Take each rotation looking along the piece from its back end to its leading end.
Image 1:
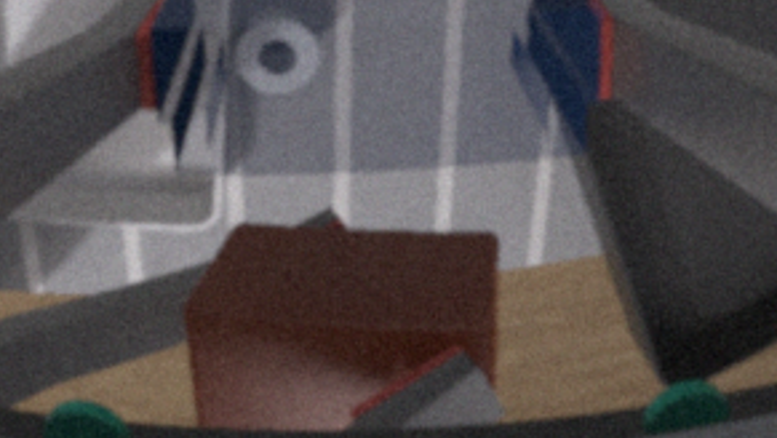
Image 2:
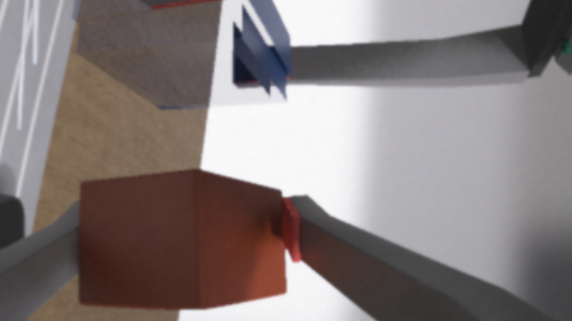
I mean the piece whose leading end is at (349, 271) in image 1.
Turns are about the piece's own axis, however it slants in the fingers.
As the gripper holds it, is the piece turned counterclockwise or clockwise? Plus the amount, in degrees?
Counterclockwise, 29.7 deg
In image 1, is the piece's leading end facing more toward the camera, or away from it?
Toward
